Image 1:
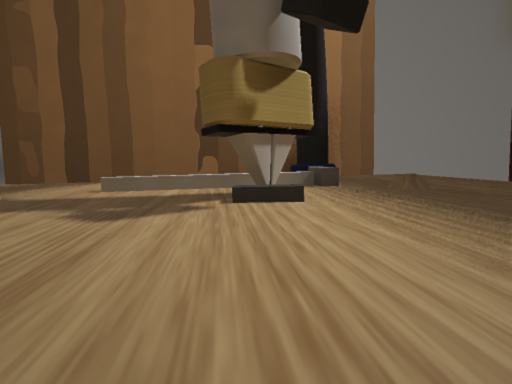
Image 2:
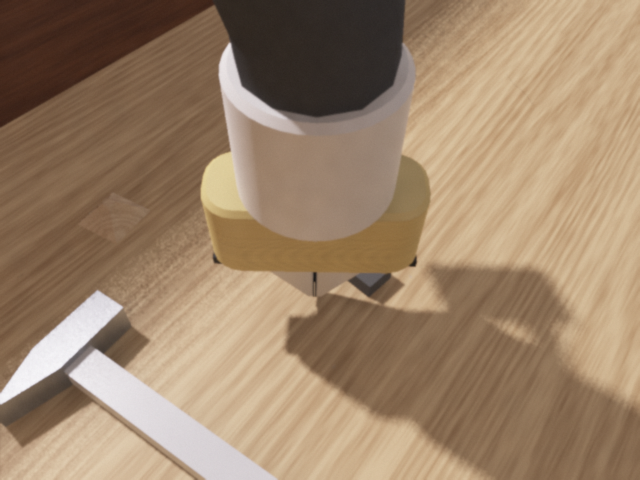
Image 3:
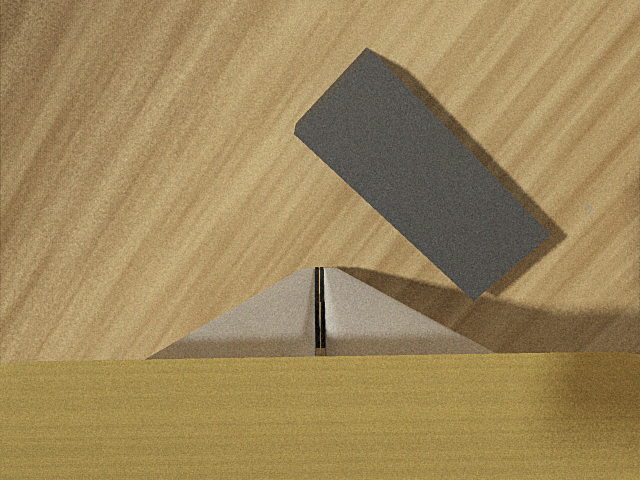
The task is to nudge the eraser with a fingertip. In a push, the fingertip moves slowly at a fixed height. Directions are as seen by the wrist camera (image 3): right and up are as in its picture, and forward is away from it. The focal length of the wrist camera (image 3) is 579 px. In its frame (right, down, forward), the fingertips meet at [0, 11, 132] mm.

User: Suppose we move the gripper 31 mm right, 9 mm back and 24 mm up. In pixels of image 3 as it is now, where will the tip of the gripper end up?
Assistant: [465, 179]

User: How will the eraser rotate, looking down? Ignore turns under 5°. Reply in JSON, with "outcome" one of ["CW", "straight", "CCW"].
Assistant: {"outcome": "CCW"}
